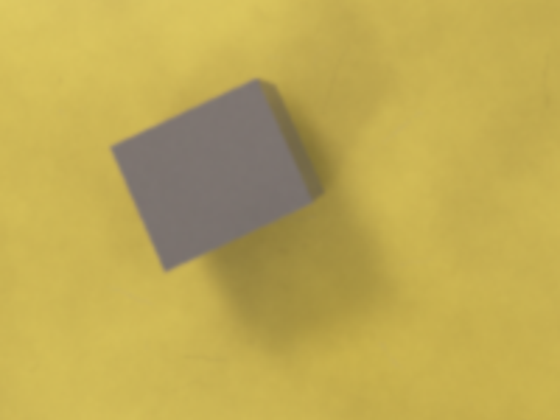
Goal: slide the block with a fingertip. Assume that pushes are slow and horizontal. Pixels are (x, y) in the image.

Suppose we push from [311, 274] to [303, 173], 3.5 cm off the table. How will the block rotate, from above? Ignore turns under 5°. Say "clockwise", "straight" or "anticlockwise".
anticlockwise
